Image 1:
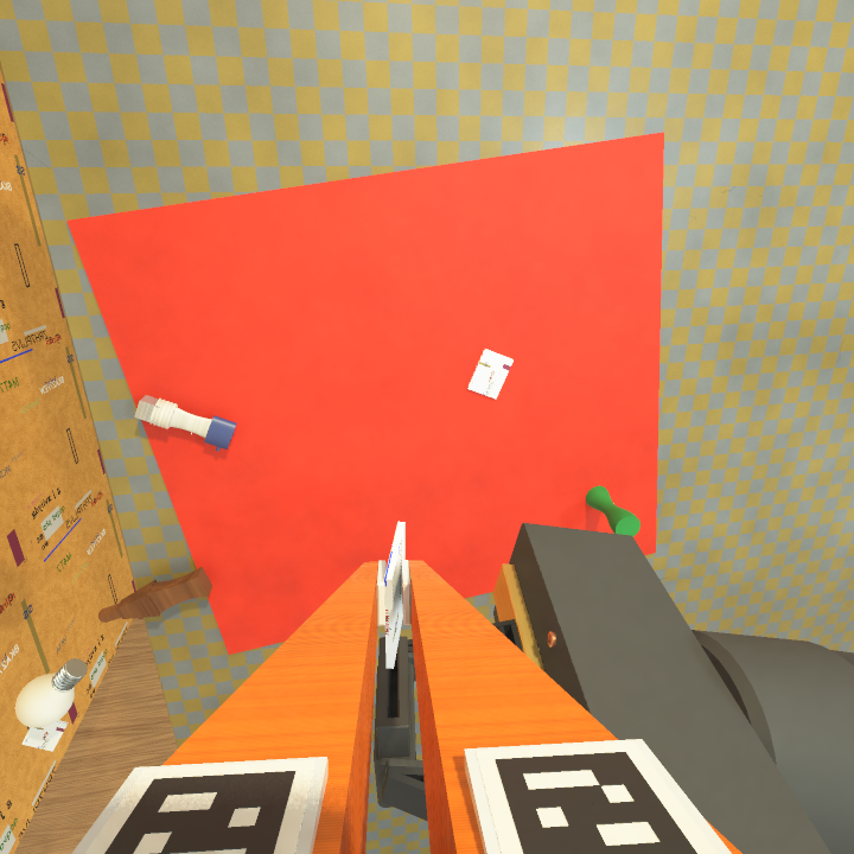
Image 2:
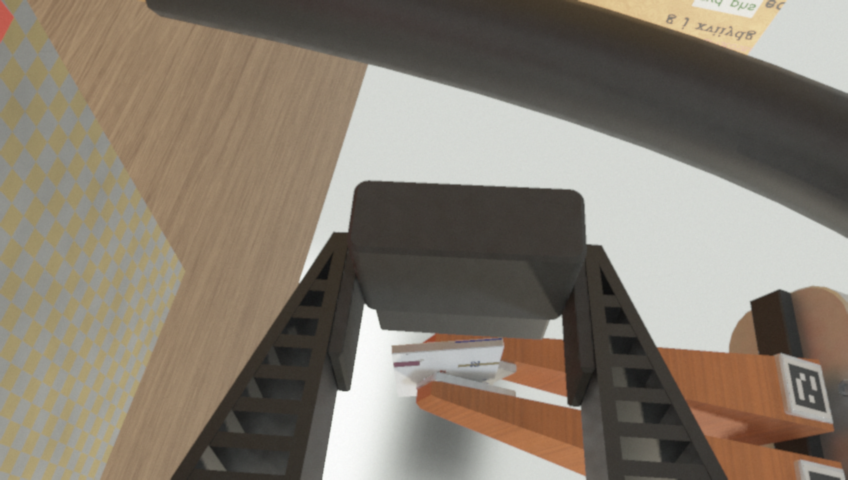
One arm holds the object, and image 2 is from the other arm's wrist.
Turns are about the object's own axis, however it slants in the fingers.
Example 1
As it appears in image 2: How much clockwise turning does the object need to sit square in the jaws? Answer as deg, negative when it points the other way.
9.3

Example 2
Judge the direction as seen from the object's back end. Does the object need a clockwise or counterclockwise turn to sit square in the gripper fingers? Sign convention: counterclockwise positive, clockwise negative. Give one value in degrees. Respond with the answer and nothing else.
9.3
